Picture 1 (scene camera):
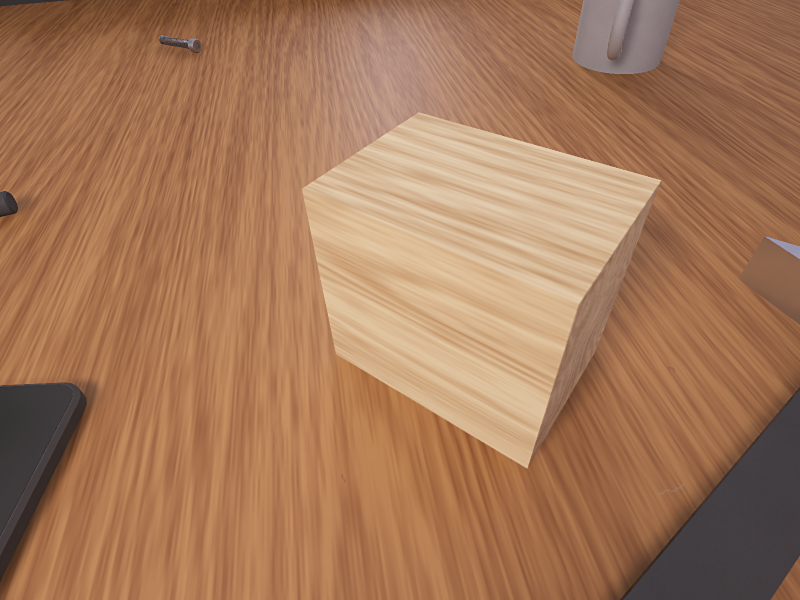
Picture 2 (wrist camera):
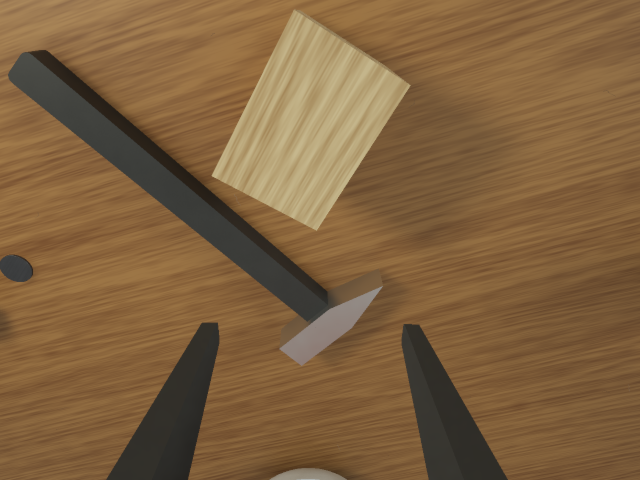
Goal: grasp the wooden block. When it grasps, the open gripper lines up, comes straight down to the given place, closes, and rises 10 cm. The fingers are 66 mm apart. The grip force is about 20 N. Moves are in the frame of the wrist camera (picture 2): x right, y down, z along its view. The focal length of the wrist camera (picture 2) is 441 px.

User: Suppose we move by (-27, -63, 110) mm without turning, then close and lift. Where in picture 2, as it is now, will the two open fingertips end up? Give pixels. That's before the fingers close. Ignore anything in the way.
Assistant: (215, 190) and (324, 191)

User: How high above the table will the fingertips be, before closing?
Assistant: 43 mm

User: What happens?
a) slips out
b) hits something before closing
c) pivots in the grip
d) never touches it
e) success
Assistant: b

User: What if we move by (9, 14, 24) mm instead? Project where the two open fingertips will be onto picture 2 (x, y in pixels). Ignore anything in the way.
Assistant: (254, 353) and (414, 355)

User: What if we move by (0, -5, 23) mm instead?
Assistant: (231, 307) and (391, 308)

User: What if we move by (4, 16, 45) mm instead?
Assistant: (250, 345) and (393, 346)

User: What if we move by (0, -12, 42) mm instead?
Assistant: (239, 285) and (385, 287)
